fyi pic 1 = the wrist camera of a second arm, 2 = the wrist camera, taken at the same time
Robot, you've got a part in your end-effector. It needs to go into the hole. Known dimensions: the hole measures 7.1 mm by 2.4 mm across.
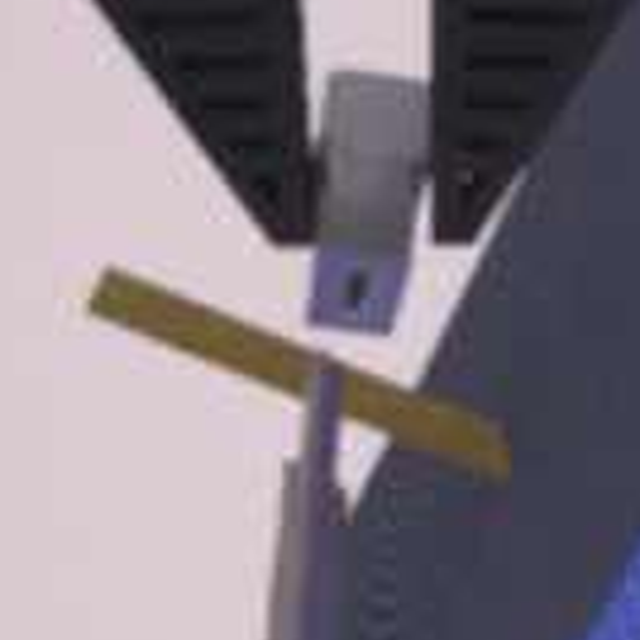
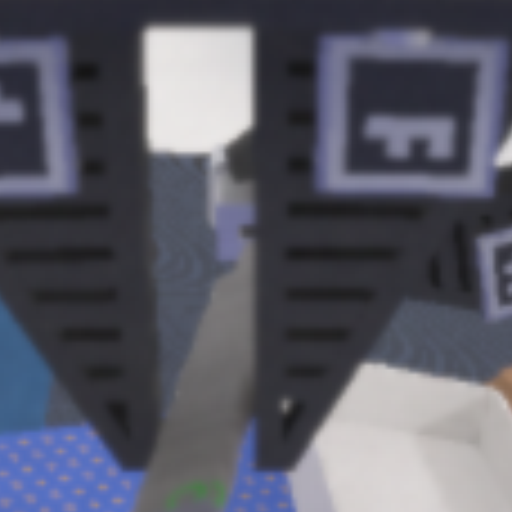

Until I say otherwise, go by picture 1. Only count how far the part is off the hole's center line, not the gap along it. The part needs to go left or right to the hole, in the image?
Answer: Right
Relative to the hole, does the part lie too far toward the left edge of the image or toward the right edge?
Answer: It lies too far toward the left edge.
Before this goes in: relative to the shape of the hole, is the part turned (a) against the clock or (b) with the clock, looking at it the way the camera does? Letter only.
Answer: a
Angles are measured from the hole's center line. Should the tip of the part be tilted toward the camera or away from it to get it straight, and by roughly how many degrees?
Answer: Away from the camera, 8°
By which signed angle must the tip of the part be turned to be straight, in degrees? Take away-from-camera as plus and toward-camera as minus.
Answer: +8°
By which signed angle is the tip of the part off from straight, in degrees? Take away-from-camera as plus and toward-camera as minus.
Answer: -8°
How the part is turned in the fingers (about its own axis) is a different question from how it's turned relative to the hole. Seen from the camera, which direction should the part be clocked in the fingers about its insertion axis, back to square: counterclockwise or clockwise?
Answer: clockwise
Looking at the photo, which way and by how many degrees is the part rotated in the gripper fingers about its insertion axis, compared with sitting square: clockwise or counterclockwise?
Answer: counterclockwise, 26°
